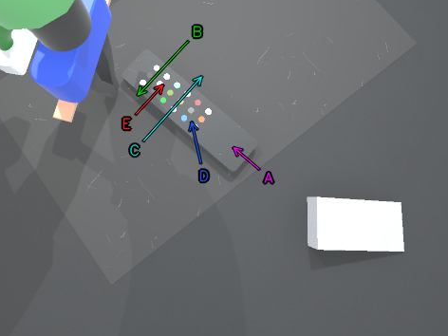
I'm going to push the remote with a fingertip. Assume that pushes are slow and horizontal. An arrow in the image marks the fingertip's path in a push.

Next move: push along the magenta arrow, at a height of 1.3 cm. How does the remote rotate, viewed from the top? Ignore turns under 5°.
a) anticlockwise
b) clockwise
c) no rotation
c
